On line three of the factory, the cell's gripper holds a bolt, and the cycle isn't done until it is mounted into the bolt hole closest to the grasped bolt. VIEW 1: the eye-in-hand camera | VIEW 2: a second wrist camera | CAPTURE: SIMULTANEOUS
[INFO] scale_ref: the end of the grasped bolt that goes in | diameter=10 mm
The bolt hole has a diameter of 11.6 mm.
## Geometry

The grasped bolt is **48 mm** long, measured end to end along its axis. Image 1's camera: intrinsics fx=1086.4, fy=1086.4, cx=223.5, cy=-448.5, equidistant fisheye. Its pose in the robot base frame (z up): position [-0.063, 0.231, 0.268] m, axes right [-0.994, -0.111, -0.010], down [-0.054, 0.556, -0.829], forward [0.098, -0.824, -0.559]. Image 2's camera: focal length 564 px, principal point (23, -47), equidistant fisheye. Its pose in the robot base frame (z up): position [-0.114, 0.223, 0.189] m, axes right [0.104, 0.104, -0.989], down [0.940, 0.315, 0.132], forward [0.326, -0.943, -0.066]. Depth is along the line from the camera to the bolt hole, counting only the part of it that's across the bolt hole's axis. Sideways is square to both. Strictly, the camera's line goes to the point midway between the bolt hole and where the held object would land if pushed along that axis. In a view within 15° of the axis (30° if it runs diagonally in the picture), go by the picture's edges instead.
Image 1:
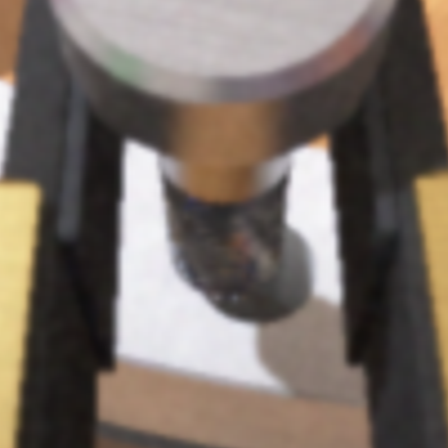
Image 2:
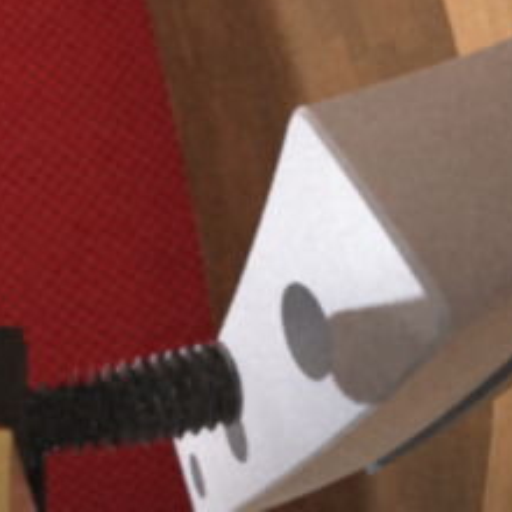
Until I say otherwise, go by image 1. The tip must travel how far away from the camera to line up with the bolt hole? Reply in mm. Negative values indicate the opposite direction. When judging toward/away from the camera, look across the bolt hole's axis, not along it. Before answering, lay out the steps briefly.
Image 1: tip at (226, 252), bolt hole at (257, 269)
Image 2: tip at (228, 381), bolt hole at (305, 332)
Let g be the gap along the axis, d the offset away from image 1's camera, and s the offset to the right in image 1
s ≈ -2.8 mm
In image 1 it looks 1.5 mm out along the axis: 0.31 g + 0.95 d + 0.04 s = 1.5
In image 2 it looks 8.7 mm out along the axis: 0.91 g + 0.21 d - 0.35 s = 8.7
Solving: g = 8.8 mm, d = -1.2 mm
Answer: 1.2
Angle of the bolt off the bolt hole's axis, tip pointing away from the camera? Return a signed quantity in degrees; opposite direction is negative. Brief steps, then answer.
Tip at (226, 252)
30 mm back along its center line: (224, 99)
If it were straight, that would be at (222, 106)
The difference has a component of 6.7 px farther from the camera
At about 13.16 px/mm, that's 6.7 / 13.16 = 0.5 mm
Its back end leans asin(0.5 / 30) = 1° that way, so its tip points closer to the camera
Answer: -1
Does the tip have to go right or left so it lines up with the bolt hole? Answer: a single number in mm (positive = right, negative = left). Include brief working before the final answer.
Tip at (226, 252), bolt hole at (257, 269)
Gap along the axis ≈ 8.7 mm
Pushed straight in, it lands at (226, 280)
Its miss has a component of 30.0 px left
Scale that way ≈ 10.68 px/mm
Offset = 30.0 / 10.68 = 2.8 mm
Answer: 2.8
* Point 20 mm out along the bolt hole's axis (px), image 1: (260, 195)
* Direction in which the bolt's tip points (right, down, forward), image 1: [0.00, 0.84, 0.54]
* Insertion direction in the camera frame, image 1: [0.01, 0.83, 0.56]
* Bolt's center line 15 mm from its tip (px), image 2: (79, 414)
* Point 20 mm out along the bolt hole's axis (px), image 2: (115, 387)
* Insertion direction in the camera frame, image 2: [0.99, -0.13, 0.07]
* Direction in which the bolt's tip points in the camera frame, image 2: [0.99, -0.12, 0.05]
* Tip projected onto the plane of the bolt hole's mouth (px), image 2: (304, 354)
